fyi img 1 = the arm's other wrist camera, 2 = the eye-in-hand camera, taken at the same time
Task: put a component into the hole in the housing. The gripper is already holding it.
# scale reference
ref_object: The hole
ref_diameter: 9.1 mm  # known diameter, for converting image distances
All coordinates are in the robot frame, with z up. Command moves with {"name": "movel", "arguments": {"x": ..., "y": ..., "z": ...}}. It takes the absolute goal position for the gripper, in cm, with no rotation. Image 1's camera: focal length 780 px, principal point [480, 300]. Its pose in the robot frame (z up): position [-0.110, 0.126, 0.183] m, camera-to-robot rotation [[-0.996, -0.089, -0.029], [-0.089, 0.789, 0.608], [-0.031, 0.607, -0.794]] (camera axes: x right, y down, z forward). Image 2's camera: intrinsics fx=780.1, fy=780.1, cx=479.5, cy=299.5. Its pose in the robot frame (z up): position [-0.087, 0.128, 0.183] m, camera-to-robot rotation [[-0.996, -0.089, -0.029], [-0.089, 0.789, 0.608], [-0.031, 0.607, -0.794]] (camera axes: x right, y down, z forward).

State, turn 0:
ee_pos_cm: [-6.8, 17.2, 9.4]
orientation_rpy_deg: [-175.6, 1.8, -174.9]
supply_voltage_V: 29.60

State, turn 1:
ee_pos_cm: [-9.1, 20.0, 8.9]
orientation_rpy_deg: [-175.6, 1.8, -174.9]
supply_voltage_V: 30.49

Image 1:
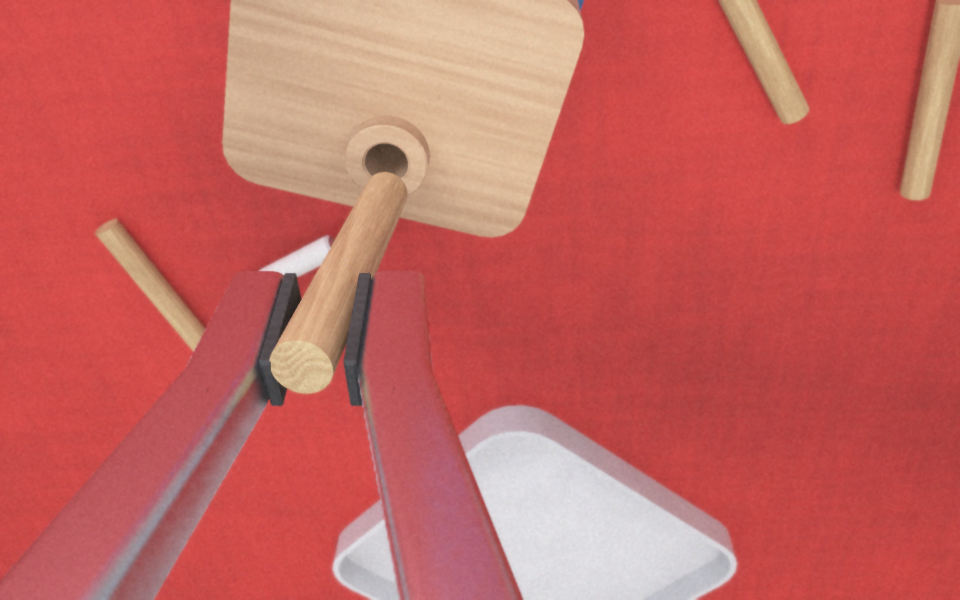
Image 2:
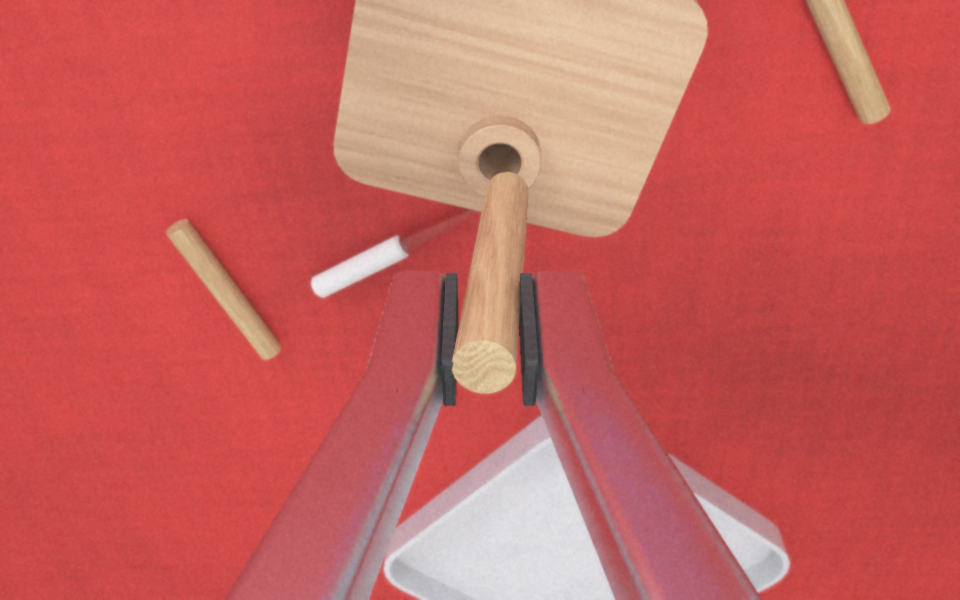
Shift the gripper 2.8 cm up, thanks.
{"name": "movel", "arguments": {"x": -9.1, "y": 20.0, "z": 11.7}}
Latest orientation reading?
[-175.6, 1.8, -174.9]
